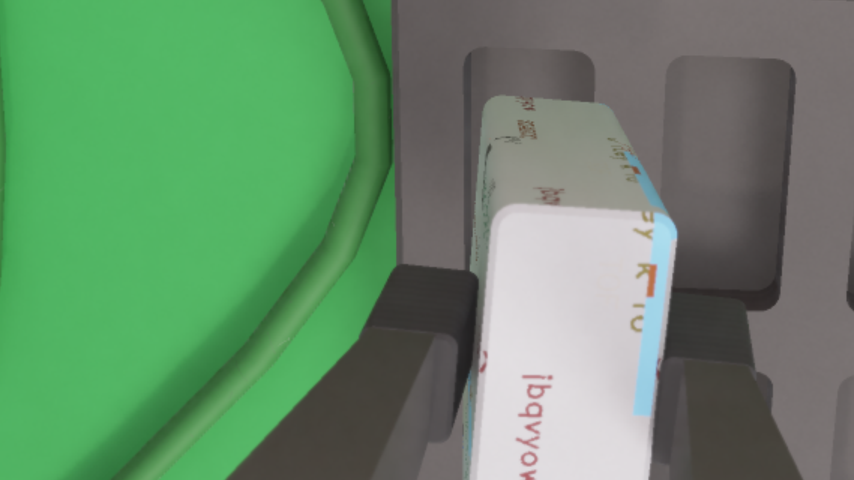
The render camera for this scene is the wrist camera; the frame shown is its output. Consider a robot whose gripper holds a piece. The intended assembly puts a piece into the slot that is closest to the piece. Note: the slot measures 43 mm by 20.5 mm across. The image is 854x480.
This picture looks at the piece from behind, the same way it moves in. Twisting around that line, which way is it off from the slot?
Clockwise.

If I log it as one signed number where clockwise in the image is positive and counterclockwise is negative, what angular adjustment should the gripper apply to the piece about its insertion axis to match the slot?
-4°

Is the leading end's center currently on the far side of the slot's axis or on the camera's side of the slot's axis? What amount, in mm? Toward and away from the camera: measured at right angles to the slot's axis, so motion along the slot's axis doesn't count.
far side, 1.1 mm

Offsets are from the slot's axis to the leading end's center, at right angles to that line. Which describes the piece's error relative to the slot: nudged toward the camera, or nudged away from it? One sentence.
It's nudged away from the camera.

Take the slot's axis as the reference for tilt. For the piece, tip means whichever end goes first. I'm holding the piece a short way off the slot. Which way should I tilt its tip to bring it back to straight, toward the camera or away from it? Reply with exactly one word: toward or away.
toward

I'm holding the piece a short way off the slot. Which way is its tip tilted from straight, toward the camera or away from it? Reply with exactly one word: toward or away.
away

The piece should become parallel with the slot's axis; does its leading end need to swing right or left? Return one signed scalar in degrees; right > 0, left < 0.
+7

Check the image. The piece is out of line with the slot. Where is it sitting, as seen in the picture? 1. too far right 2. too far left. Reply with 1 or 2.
1

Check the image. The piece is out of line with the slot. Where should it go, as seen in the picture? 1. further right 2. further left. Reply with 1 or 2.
2

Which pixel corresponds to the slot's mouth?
[528, 180]

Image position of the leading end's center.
[537, 237]

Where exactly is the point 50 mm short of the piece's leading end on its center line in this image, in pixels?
[563, 374]

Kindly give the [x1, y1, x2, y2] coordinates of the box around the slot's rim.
[463, 45, 595, 305]

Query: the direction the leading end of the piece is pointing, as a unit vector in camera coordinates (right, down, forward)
[-0.17, -0.24, 0.96]

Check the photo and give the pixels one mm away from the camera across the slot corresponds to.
5.9

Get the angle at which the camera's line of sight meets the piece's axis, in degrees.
18°

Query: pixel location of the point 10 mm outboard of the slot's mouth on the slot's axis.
[521, 201]

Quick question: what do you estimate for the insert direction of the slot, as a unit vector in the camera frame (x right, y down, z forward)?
[-0.02, -0.30, 0.95]

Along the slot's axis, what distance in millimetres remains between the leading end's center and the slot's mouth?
19.8 mm

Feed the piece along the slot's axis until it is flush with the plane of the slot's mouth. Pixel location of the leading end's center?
[549, 192]
